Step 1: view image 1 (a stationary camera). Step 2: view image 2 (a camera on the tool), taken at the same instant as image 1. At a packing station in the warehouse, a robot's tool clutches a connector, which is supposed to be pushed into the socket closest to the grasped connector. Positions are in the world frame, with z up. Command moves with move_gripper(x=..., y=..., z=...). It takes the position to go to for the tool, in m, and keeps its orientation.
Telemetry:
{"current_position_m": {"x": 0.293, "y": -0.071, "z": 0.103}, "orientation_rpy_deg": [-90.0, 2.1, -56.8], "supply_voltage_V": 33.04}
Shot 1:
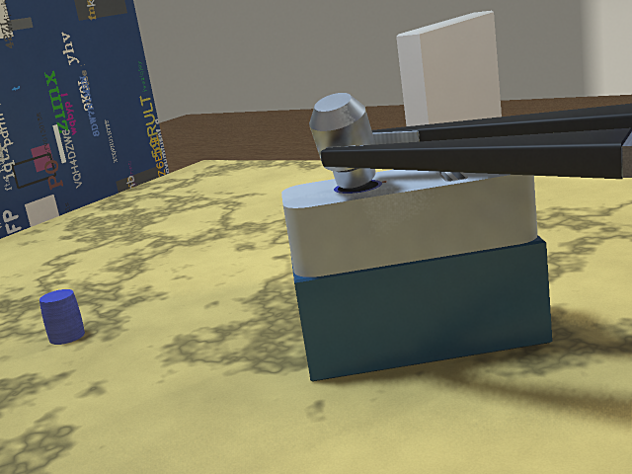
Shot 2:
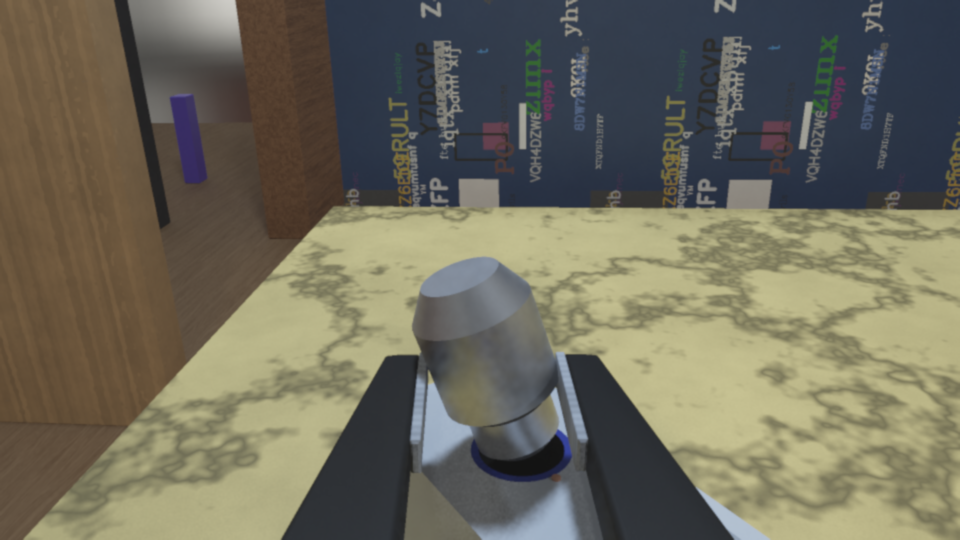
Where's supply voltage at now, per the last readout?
33.04 V

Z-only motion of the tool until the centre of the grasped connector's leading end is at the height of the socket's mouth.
move_gripper(x=0.293, y=-0.071, z=0.101)
